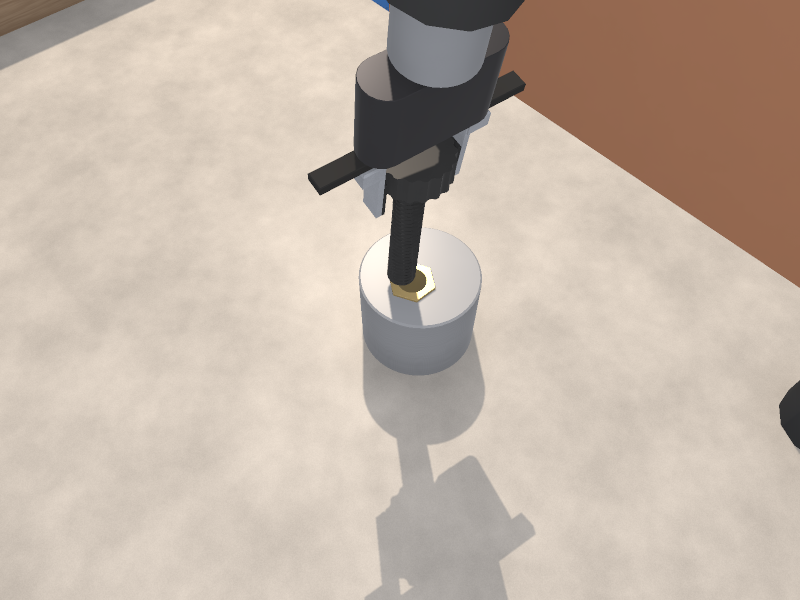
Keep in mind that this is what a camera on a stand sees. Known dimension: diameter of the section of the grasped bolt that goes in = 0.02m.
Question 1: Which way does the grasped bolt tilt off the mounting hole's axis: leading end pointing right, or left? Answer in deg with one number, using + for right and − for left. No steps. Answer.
-3

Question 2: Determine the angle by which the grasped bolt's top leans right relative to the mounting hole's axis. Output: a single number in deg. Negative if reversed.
3

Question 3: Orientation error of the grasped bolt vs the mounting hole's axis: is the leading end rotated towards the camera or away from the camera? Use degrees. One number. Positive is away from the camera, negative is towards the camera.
-1

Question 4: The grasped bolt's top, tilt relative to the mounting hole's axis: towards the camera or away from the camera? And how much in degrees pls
Away, 1°

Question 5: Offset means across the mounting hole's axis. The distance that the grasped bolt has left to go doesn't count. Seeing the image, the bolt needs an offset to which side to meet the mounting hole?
The right
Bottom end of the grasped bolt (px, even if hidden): (401, 274)
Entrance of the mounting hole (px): (412, 280)
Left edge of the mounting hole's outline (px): (397, 280)
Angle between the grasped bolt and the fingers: 10°
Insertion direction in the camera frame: [-0.01, 0.54, 0.84]
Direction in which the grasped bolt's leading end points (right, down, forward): [-0.06, 0.56, 0.83]
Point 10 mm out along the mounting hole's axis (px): (412, 272)
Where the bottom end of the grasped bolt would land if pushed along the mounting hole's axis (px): (401, 280)
